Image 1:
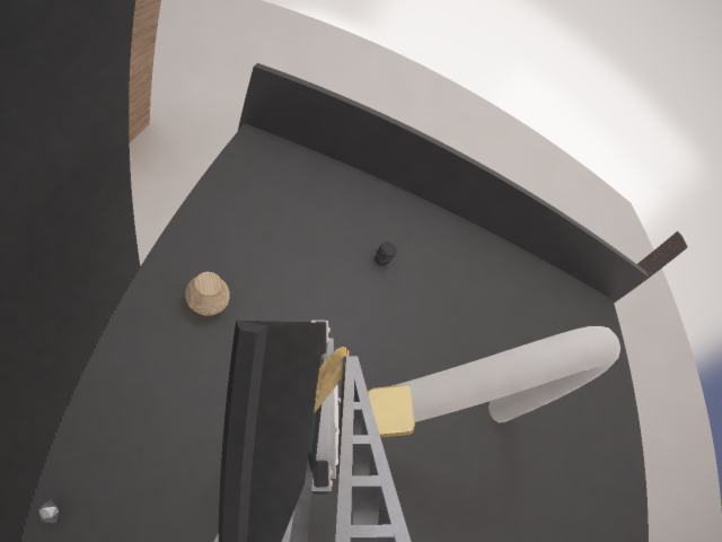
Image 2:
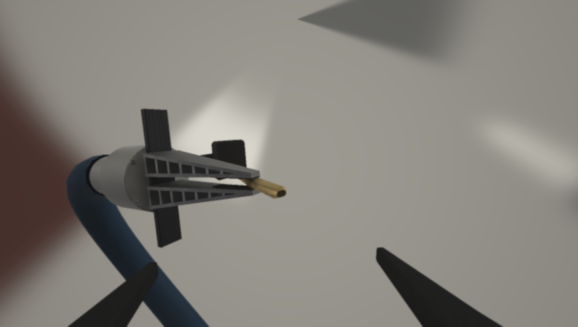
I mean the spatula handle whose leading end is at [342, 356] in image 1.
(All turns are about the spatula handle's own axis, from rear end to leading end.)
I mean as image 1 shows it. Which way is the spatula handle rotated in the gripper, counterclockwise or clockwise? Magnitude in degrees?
7.9° clockwise
